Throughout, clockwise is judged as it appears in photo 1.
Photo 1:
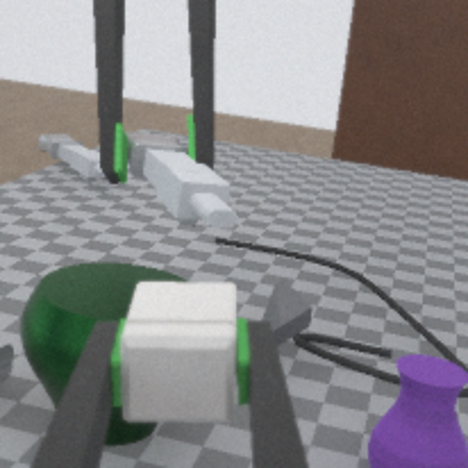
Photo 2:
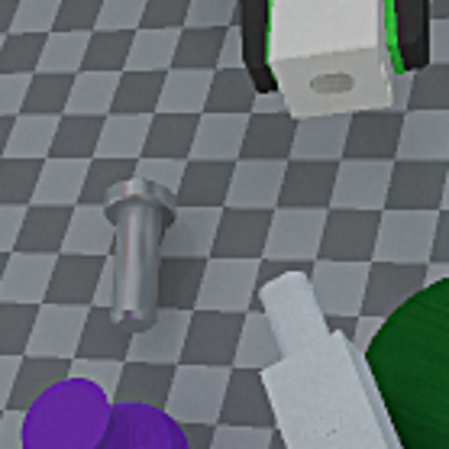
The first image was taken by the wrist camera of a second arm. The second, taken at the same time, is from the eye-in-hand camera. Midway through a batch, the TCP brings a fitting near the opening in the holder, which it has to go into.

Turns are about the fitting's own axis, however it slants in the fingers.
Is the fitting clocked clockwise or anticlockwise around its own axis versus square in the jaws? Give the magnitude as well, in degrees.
clockwise, 18°

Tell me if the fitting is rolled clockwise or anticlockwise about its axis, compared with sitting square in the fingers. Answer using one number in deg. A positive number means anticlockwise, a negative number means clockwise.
-18
